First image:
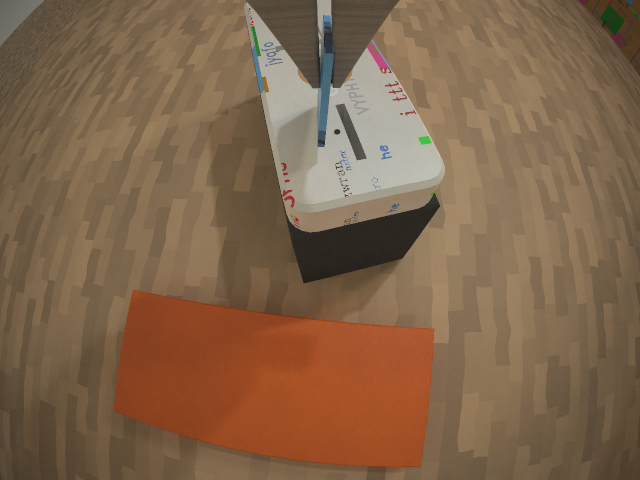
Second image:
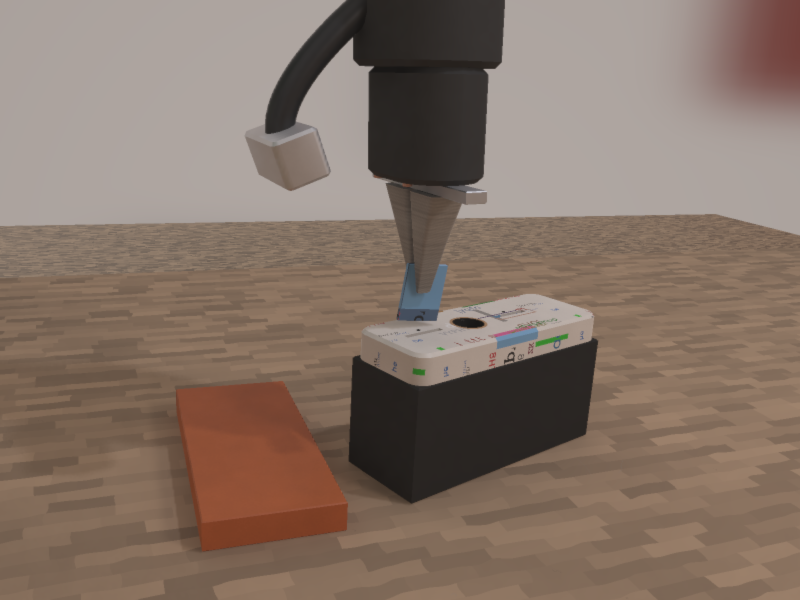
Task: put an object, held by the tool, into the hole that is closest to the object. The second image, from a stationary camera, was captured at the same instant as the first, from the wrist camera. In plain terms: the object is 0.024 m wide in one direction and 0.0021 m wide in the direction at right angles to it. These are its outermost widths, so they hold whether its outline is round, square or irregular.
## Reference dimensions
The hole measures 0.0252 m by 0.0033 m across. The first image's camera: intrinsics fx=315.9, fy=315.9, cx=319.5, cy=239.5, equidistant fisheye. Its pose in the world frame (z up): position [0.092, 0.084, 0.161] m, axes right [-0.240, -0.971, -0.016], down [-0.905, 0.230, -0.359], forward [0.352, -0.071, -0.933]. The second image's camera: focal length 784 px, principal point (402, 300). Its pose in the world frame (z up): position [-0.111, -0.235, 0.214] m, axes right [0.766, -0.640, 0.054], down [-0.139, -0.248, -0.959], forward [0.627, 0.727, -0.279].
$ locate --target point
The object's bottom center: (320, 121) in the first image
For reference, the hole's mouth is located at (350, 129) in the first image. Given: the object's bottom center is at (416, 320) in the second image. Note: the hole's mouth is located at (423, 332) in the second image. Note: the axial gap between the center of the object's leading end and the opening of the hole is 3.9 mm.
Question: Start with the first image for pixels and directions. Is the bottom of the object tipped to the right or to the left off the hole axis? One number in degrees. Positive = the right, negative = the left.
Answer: -4
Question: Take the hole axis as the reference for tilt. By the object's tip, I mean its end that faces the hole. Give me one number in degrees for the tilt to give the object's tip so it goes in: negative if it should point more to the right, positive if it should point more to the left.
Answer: -4°
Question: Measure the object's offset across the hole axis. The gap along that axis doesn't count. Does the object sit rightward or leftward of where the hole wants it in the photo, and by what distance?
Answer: Leftward, 9.7 mm
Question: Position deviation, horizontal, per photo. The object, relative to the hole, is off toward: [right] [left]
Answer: Left
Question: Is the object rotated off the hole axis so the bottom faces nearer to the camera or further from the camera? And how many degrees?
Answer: 6° nearer
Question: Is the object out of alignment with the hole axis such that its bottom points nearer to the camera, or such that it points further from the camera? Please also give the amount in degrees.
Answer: 6° nearer
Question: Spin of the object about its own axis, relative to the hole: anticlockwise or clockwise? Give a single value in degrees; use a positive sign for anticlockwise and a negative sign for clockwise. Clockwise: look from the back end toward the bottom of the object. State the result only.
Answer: -14
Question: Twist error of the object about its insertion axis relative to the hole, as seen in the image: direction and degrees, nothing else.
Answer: clockwise 14°
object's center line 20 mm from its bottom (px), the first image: (324, 69)
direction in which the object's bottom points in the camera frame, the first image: [-0.06, 0.45, 0.89]
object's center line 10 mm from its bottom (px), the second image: (420, 303)
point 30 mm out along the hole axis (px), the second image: (427, 278)
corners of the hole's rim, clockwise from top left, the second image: (403, 335), (439, 328), (443, 329), (407, 337)
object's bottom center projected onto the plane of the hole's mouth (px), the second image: (416, 327)
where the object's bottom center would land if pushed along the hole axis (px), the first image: (320, 129)
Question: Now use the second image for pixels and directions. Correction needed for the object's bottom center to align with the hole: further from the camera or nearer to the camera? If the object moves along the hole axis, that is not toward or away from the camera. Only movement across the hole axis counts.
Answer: nearer
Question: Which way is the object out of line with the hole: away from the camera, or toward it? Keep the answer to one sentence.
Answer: It is out of line away from the camera.
